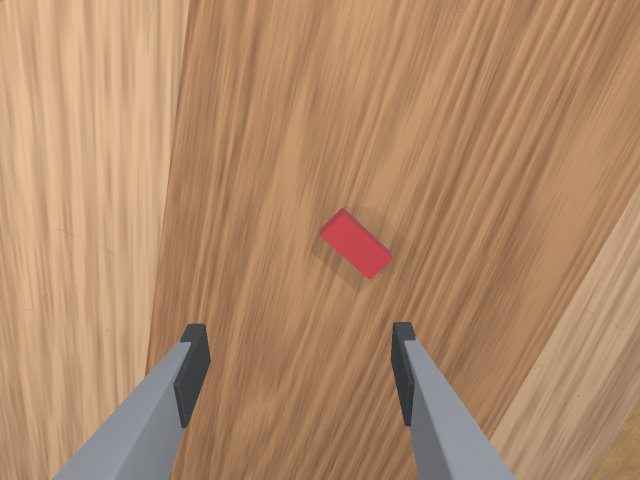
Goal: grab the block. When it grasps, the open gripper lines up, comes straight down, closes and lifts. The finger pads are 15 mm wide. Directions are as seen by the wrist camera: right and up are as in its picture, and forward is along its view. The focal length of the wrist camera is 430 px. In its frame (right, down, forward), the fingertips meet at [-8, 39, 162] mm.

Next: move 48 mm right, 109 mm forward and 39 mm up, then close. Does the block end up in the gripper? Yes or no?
No

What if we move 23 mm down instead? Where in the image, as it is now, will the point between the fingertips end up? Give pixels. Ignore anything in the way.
[299, 402]

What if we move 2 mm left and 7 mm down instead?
[295, 359]
